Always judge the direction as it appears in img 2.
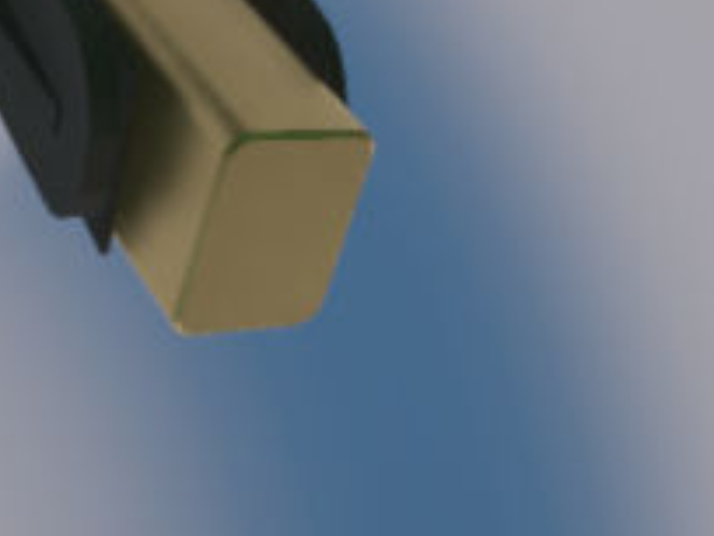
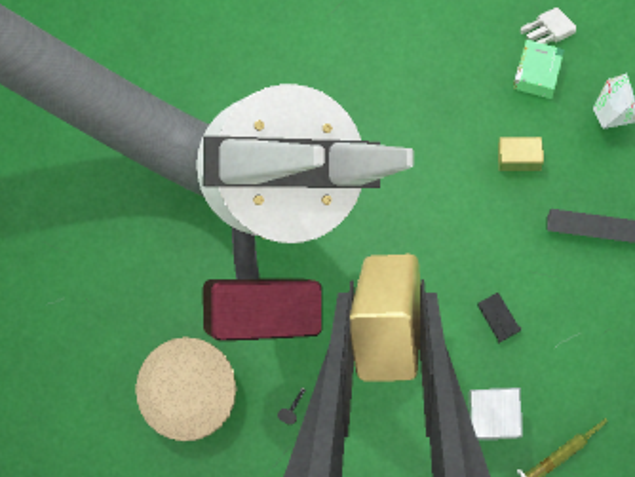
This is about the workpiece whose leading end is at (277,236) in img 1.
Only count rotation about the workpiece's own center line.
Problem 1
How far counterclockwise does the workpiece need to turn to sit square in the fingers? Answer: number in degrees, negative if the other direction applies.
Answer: -6
